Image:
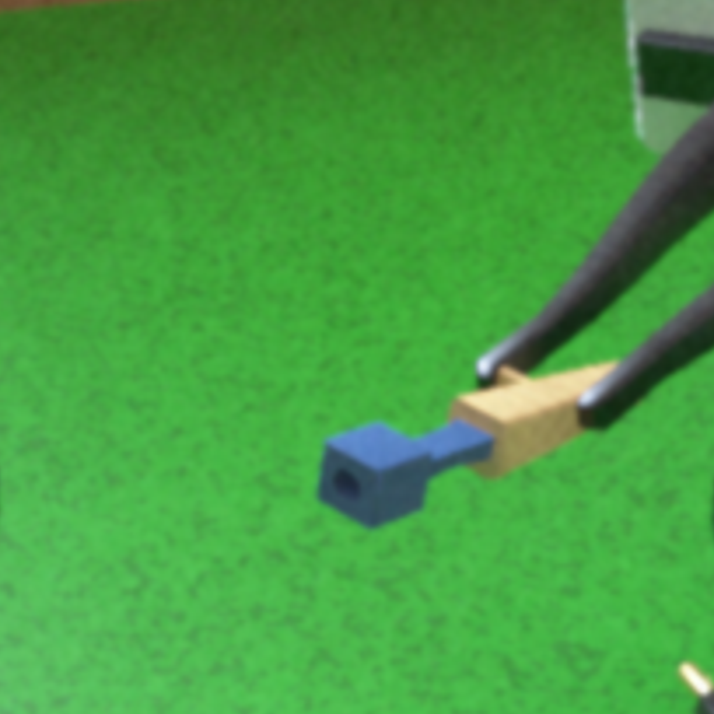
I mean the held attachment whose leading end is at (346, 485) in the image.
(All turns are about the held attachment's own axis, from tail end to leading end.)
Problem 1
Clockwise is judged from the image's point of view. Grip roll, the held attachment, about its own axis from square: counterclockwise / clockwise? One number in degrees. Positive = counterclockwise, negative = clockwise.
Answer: -8

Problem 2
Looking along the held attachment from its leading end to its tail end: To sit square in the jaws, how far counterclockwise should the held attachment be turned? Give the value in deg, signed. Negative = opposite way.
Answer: 8

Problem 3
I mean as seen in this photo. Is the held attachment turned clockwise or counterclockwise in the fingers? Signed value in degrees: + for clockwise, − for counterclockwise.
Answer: 8

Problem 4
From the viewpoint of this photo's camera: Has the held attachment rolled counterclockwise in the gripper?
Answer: no
